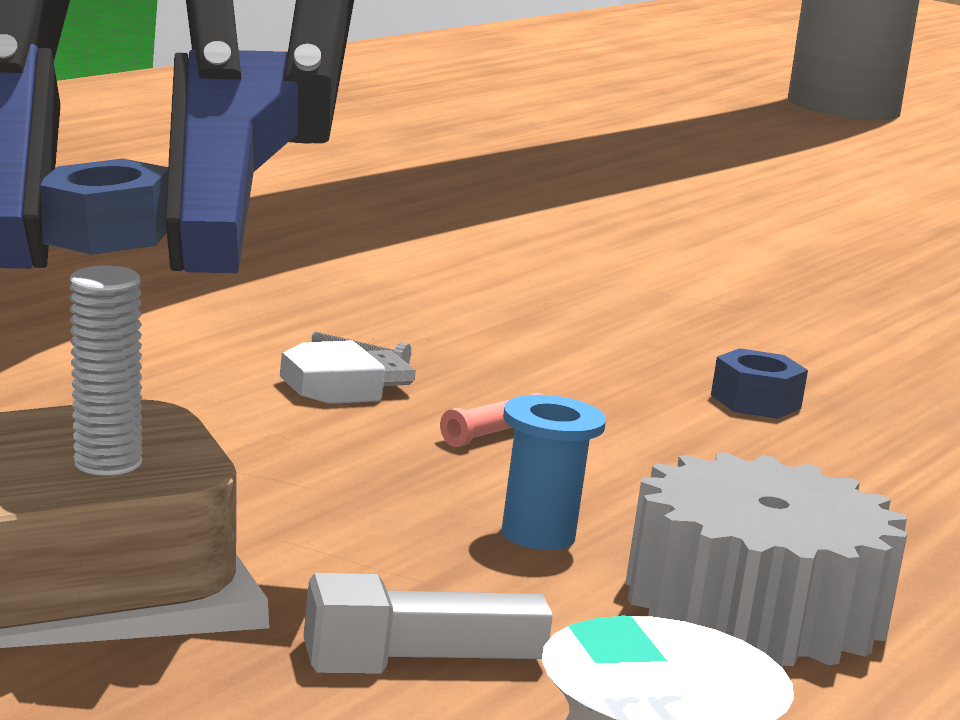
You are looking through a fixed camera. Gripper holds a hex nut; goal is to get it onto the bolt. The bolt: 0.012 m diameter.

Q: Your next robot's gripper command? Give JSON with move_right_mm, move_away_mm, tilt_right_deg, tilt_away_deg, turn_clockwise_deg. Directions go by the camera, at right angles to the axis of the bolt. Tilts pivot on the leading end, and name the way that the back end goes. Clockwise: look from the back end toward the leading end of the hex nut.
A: {"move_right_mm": -0.8, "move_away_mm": -0.3, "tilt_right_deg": 4, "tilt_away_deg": 0, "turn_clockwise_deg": 0}
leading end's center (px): (109, 235)
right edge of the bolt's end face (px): (140, 275)
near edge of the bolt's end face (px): (105, 286)
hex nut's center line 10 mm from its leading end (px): (104, 177)
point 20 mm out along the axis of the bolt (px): (103, 159)
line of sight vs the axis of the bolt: 72.0°
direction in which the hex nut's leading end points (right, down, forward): [0.02, 0.94, 0.35]
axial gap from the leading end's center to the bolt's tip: 6.9 mm
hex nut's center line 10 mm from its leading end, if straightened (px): (108, 177)
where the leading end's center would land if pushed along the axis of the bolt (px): (109, 274)
